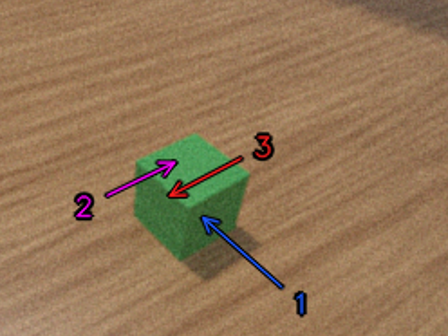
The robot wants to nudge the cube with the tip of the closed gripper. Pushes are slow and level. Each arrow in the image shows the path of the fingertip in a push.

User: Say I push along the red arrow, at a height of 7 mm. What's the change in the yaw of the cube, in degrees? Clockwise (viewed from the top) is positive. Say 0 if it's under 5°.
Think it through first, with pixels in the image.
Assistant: The push goes from (240, 158) to (170, 195).
In the image, it goes mostly left.
The center of mass is at (187, 196). Projected to the push's height, it's at (185, 212).
The push's line passes above the center of mass.
Pushing left, above the center of mass, turns it counterclockwise.
Answer: -33
